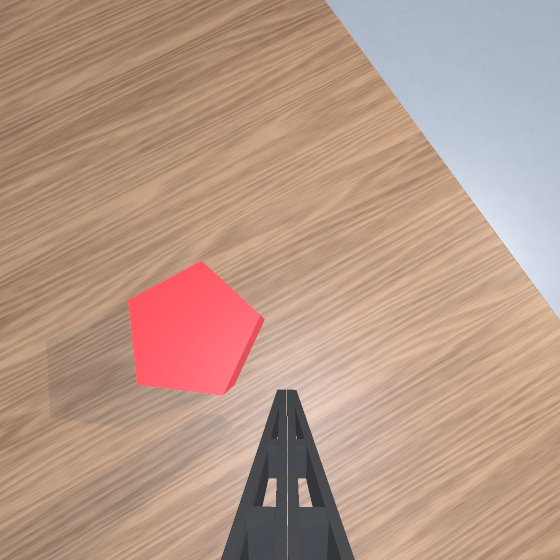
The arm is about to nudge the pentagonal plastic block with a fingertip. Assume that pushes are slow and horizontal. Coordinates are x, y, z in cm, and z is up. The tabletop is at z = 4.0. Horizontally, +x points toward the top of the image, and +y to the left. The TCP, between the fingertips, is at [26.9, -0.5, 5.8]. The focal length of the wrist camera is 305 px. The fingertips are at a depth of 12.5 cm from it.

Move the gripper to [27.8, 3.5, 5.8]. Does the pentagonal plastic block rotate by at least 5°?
Yes

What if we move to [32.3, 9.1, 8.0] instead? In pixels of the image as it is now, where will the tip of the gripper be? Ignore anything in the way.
[34, 256]

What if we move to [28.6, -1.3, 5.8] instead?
[307, 354]

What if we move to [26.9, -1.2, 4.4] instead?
[304, 392]

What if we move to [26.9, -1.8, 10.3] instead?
[339, 431]
